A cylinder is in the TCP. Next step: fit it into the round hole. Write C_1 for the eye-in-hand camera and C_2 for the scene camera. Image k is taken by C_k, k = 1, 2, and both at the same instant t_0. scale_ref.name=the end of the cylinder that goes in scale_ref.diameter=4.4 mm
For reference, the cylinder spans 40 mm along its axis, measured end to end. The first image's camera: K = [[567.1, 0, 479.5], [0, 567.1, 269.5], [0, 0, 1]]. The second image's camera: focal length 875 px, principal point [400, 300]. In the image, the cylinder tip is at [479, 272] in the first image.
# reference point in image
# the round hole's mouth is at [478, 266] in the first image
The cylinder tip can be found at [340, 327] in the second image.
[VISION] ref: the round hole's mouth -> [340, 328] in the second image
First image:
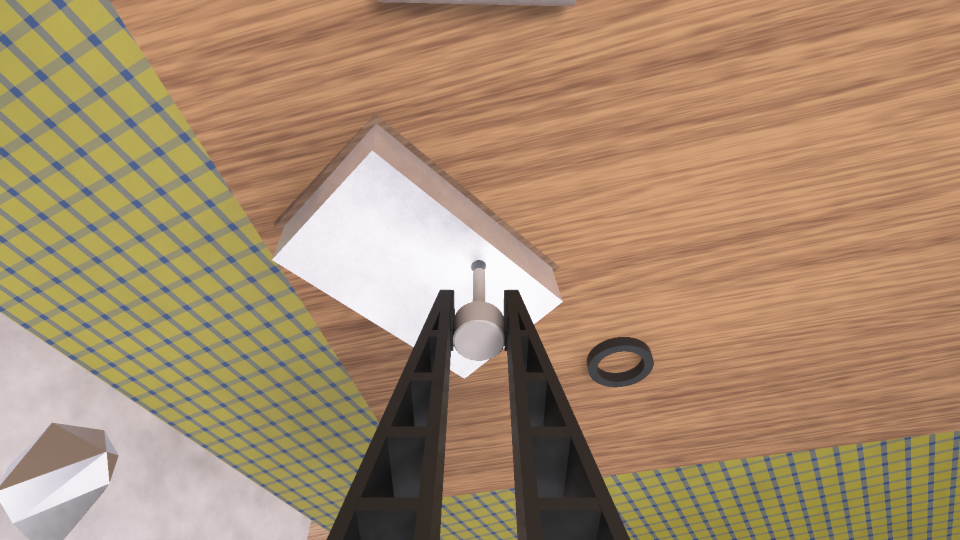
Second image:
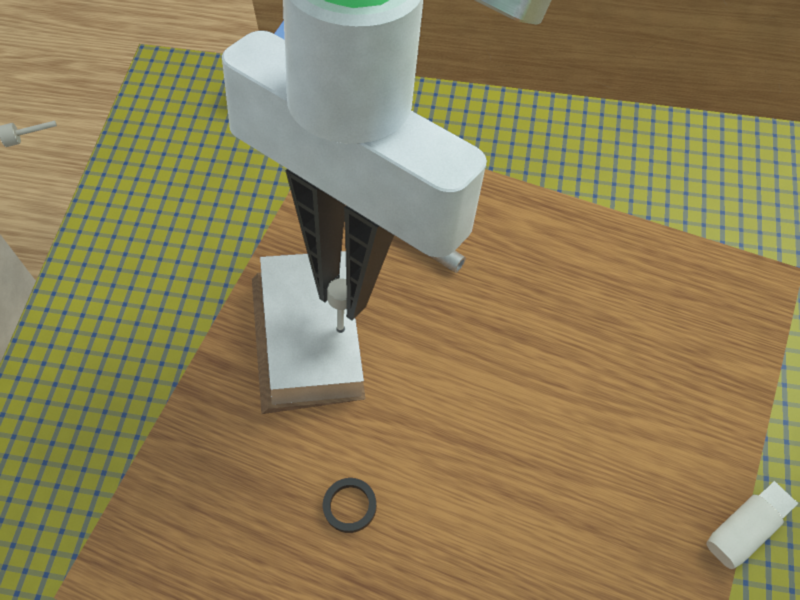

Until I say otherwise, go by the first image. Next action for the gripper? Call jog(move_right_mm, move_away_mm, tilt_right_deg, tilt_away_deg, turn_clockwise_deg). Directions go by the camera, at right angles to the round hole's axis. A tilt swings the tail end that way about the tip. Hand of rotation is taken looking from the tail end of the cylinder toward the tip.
jog(0.1, -0.6, 4, 5, 0)
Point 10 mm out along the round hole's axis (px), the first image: [480, 282]
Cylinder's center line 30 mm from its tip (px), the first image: [479, 322]
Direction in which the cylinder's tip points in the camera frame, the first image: [0.00, -0.53, 0.85]
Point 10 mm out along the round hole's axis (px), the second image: [341, 321]
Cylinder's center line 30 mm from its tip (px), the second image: [341, 298]
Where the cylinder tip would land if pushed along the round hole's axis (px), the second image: [340, 329]
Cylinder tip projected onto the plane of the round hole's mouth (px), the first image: [478, 267]
